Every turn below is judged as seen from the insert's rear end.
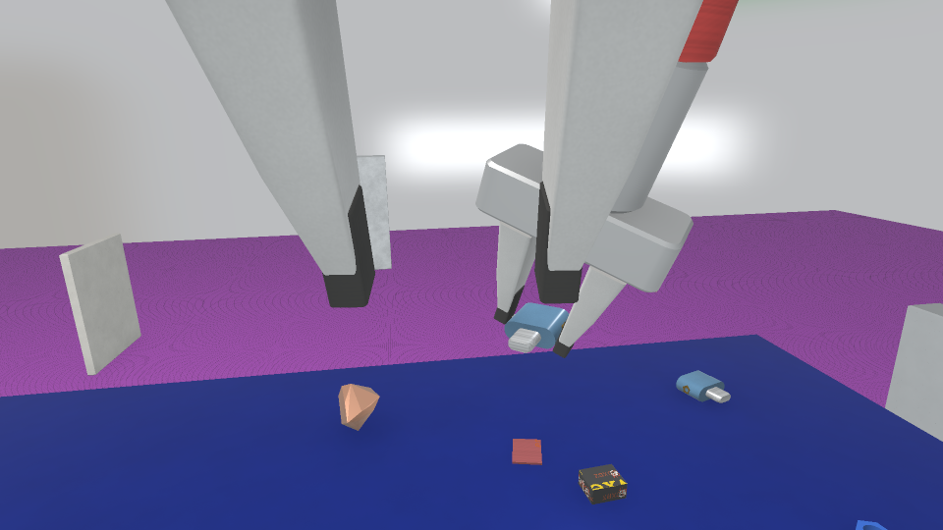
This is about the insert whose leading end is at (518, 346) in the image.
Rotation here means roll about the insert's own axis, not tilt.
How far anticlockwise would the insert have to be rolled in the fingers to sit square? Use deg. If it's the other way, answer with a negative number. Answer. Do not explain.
+22
